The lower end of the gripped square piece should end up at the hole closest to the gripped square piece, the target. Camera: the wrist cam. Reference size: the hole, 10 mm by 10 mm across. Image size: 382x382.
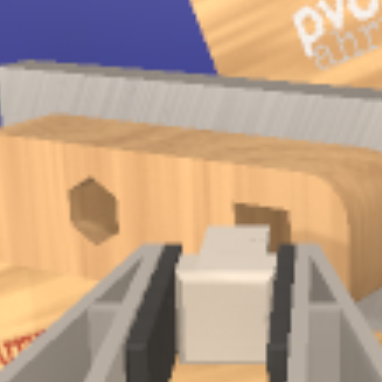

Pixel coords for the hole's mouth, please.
[262, 238]
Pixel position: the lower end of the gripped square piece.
[239, 254]
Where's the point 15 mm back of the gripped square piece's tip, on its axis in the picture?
[232, 288]
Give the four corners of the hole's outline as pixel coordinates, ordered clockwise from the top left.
[233, 202], [289, 210], [291, 275], [236, 265]
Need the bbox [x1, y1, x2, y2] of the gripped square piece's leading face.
[211, 228, 267, 279]
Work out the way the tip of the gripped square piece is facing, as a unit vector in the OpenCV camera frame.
[0.00, -0.32, 0.95]
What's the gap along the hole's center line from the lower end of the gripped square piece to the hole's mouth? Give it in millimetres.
6.2 mm
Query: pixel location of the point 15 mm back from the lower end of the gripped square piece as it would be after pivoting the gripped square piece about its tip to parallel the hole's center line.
[176, 283]
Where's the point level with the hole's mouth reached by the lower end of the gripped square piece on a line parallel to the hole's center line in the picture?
[263, 242]
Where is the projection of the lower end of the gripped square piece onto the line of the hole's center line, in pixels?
[238, 249]
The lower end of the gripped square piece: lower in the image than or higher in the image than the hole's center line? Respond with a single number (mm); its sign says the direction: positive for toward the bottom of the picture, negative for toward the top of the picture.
0.7
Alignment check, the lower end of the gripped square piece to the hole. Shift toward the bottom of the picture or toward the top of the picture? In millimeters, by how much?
0.7 mm up
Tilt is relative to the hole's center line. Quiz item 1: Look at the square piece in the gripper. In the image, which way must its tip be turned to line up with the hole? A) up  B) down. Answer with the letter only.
B
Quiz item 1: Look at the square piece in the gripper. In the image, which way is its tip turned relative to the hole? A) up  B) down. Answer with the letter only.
A
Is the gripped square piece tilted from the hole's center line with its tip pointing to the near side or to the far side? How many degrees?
28 deg to the far side
